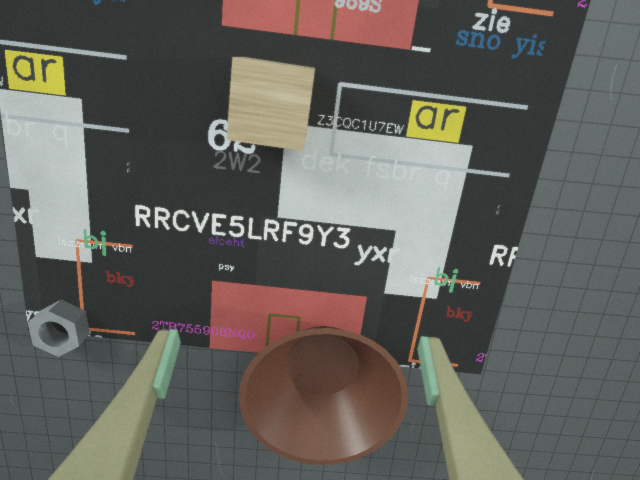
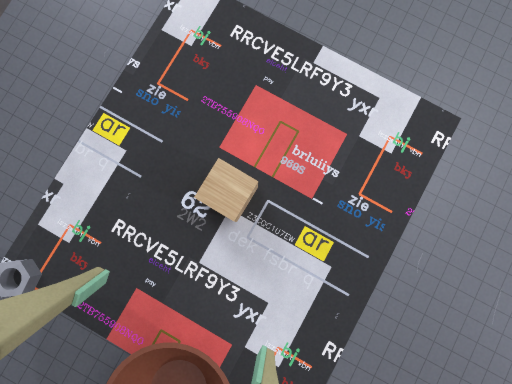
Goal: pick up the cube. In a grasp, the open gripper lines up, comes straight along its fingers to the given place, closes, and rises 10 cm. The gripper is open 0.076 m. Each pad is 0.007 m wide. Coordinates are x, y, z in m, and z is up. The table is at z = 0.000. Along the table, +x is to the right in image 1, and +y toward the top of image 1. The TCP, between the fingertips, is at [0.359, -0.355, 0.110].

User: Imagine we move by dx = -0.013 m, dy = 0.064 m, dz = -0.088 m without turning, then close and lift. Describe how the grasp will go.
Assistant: It's held firmly, and lifts cleanly.
